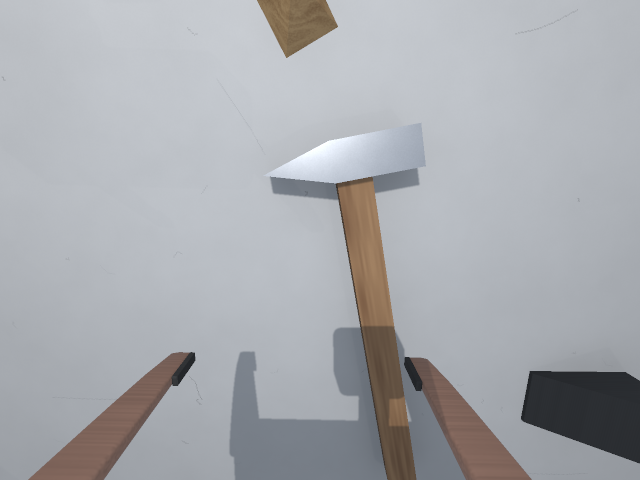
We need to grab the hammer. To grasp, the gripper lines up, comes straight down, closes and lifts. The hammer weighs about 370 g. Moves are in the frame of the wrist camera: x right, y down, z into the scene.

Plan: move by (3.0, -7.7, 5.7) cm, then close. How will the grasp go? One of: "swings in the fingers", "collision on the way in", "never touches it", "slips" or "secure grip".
secure grip
